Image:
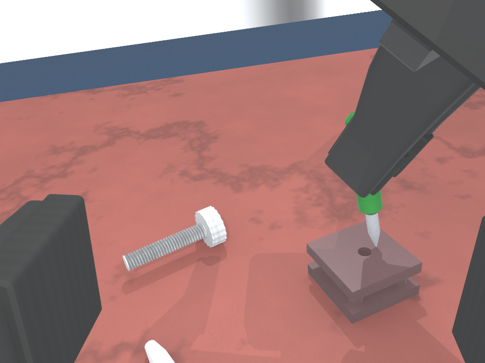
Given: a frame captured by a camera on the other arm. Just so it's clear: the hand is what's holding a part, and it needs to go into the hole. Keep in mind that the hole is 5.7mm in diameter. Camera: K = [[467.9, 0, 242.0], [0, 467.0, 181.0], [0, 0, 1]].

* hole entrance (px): (364, 251)
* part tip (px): (376, 246)
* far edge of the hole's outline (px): (364, 247)
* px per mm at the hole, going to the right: 2.5
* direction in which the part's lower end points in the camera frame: [0.24, 0.88, 0.42]
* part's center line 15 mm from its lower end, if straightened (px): (377, 217)
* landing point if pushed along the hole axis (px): (376, 246)

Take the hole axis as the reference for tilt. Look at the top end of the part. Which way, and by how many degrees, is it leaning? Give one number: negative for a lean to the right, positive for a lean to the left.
+9°

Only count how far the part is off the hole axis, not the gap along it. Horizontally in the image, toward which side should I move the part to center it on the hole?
The left.

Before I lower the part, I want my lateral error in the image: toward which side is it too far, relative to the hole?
The right.

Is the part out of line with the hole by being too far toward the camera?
No

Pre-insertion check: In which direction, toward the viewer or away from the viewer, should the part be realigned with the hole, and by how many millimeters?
Toward the viewer, 3.7 mm
